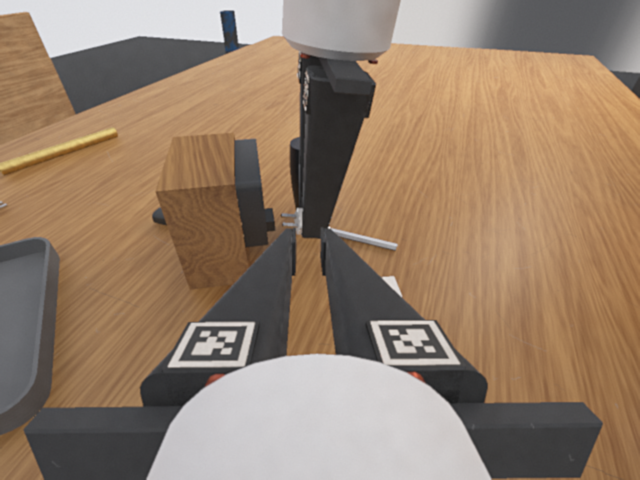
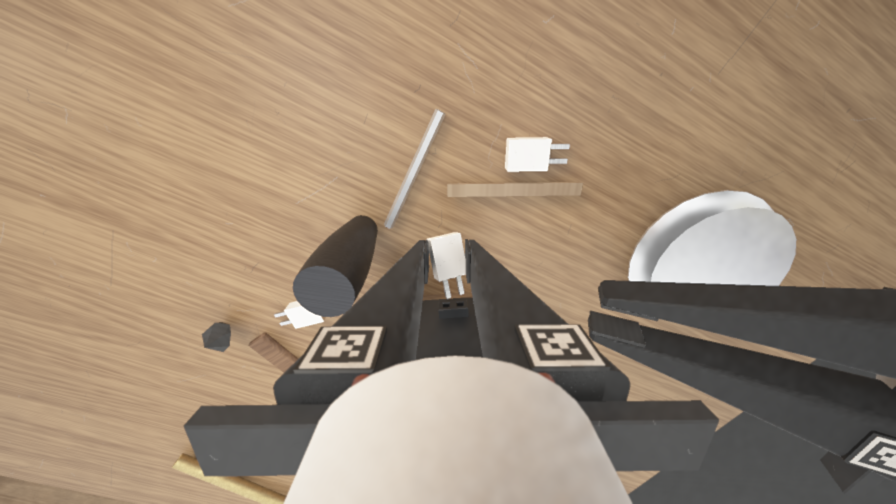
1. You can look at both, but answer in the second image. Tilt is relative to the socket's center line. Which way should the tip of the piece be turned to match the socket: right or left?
Left

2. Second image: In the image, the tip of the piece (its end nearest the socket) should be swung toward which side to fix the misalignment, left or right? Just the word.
left

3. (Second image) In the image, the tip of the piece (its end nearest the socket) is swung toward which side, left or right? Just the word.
right

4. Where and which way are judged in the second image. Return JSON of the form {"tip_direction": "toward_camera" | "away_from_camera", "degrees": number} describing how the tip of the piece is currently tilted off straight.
{"tip_direction": "toward_camera", "degrees": 17}

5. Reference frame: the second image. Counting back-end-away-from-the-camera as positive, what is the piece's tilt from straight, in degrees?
17 degrees

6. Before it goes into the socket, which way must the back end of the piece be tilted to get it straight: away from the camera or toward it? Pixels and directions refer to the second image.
The back end must be tilted 17° toward the camera.

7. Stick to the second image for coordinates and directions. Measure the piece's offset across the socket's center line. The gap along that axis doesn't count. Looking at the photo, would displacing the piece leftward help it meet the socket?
Yes

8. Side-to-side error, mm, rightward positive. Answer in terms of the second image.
1.5 mm
